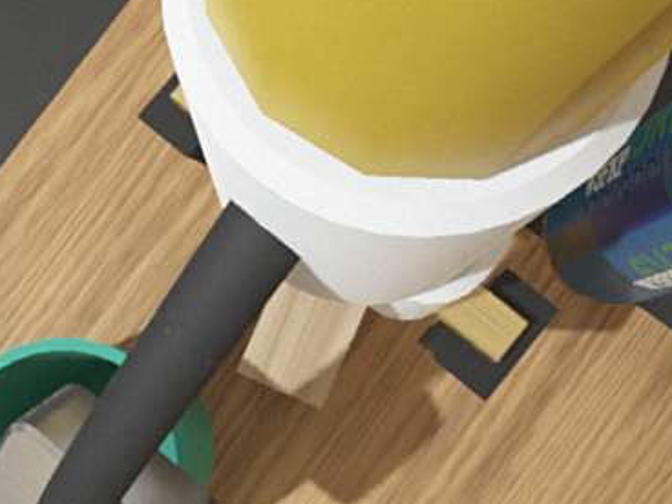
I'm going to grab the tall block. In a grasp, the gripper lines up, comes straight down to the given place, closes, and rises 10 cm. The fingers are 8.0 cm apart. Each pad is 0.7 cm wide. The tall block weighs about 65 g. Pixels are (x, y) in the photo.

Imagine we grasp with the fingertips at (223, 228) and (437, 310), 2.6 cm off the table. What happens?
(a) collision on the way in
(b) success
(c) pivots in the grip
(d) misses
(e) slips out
b
